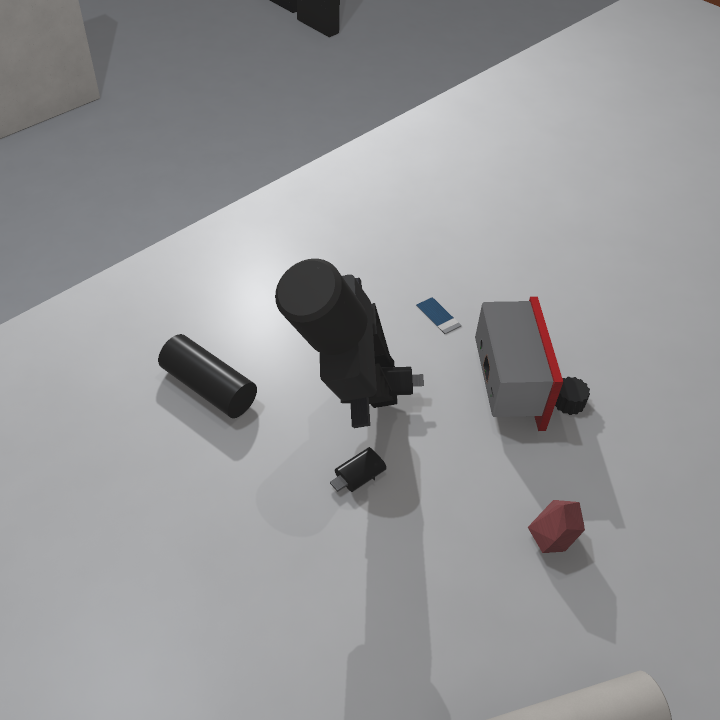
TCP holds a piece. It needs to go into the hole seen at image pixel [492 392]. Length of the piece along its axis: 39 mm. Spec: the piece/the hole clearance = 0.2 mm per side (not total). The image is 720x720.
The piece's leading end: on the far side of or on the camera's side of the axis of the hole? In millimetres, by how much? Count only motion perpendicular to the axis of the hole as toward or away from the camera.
Unclear from this view: probably between 11 mm to the far side and 24 mm to the far side. A closer look or another angle would help.
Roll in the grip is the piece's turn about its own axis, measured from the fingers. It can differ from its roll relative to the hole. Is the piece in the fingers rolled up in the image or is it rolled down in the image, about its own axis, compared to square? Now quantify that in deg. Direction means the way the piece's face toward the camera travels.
Can't tell exactly from this view: probably between 14° up and 26° down. I'd look again from closer, or from another side.
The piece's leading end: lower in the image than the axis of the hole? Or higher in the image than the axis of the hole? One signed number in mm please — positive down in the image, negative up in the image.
-10
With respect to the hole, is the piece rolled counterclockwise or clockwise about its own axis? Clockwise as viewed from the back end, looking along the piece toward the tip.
Clockwise
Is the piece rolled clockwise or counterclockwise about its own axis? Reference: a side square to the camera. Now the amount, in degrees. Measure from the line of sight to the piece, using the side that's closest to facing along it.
Unclear from this view: somewhere between 6° clockwise and 34° counterclockwise. A closer look or another angle would help.
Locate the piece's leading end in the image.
x=423, y=380
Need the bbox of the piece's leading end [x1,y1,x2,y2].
[422, 374, 424, 385]
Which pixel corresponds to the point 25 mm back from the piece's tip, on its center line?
x=390, y=381
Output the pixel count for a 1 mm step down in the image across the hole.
1.4
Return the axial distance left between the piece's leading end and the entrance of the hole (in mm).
48 mm
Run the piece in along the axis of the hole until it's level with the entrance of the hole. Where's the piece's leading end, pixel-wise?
x=485, y=378
